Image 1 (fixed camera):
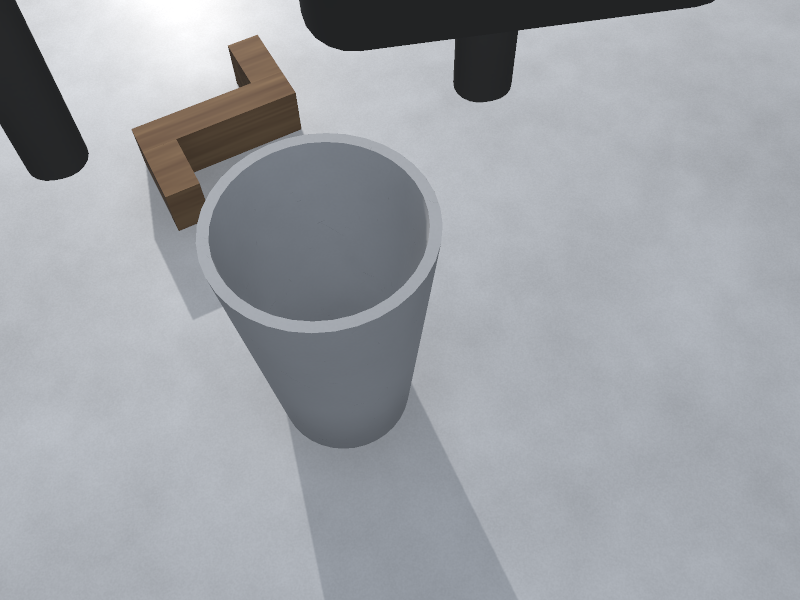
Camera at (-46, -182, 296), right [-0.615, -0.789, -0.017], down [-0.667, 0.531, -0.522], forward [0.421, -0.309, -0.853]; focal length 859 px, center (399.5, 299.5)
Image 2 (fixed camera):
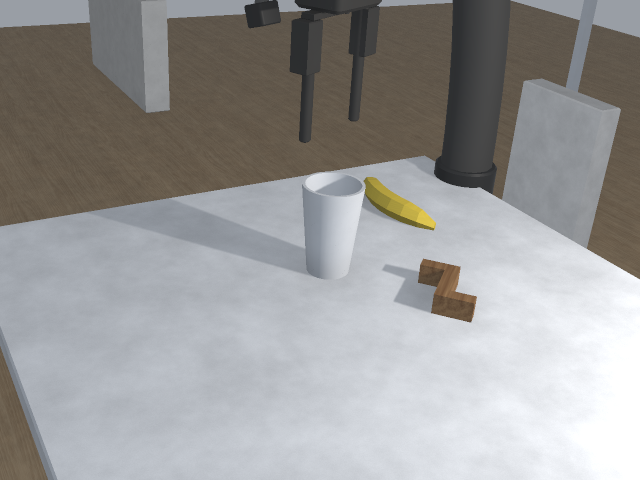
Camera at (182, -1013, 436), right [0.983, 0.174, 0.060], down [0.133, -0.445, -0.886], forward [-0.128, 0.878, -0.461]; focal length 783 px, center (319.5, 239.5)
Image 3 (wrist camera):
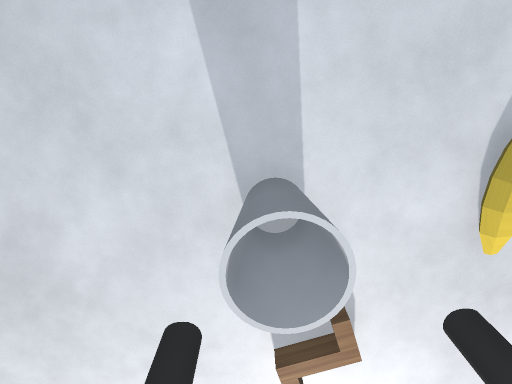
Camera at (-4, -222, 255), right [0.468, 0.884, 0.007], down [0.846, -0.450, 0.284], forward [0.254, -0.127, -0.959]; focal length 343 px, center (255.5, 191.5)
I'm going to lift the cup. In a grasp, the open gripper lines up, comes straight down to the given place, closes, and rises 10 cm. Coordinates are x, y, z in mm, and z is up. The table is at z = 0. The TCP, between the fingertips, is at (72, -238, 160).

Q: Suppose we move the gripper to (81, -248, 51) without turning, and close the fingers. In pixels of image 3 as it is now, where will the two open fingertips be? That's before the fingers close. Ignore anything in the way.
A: (219, 234) and (340, 229)

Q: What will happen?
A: It's held firmly, and lifts cleanly.
